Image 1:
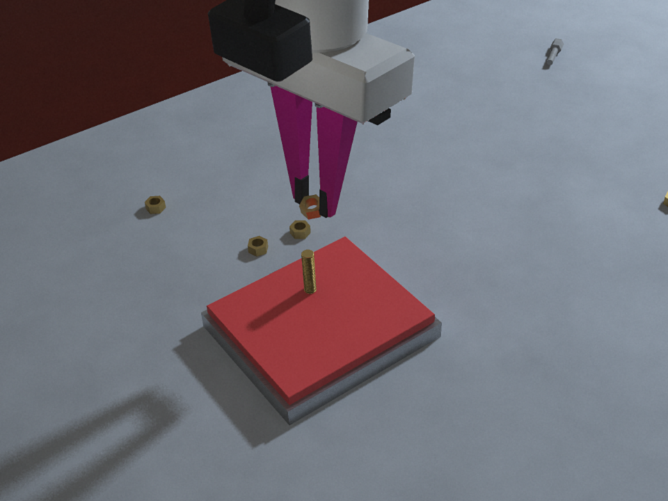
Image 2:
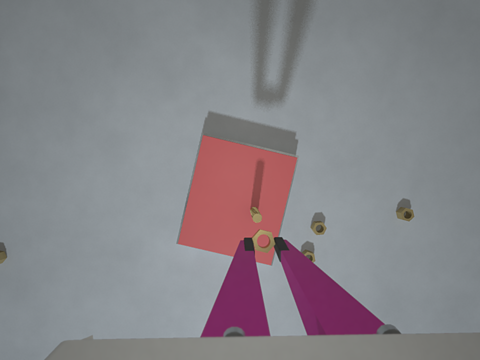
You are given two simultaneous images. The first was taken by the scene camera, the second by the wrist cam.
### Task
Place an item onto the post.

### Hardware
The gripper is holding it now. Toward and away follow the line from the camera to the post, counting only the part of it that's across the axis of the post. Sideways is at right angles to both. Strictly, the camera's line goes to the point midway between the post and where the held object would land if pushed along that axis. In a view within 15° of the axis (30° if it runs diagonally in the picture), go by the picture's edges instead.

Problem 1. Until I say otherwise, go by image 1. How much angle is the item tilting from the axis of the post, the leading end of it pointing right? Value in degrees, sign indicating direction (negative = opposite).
8
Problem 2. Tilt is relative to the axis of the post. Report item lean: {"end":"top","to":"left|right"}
{"end":"top","to":"left"}
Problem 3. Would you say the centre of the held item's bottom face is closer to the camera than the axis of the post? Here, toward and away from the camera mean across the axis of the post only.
no
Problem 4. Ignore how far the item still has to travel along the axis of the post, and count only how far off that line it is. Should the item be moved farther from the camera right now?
No
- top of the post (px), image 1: (307, 253)
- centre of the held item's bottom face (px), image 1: (313, 210)
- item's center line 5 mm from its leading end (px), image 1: (311, 205)
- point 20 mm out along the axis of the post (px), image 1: (305, 228)
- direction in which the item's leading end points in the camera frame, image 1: [0.17, 0.60, 0.78]
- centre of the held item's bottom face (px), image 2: (262, 240)
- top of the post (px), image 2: (257, 218)
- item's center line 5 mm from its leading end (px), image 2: (263, 240)
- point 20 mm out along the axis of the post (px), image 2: (260, 224)
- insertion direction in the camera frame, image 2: [-0.01, -0.03, 1.00]
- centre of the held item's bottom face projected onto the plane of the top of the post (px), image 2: (258, 228)
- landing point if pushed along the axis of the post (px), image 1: (315, 245)
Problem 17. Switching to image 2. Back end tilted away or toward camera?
toward
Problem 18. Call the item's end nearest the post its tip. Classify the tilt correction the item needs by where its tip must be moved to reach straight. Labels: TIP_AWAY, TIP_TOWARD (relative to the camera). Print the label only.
TIP_TOWARD
